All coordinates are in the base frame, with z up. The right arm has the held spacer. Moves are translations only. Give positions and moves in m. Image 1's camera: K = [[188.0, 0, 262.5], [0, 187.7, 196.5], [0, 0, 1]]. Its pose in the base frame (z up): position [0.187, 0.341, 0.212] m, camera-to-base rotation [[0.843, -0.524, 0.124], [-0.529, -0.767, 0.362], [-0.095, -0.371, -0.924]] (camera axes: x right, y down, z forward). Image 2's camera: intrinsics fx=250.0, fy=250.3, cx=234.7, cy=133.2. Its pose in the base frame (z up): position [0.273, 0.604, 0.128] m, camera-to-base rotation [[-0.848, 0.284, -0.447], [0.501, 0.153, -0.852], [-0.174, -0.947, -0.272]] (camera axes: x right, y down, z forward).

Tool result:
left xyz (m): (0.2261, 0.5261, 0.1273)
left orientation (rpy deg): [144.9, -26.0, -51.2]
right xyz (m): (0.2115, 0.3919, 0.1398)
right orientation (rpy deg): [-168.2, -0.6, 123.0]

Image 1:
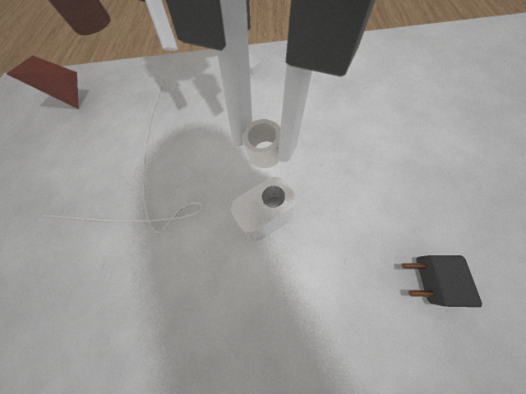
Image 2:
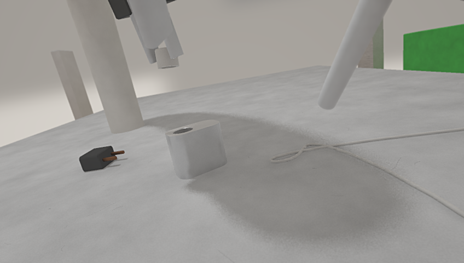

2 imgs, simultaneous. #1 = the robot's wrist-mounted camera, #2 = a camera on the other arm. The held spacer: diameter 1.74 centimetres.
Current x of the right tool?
0.2115
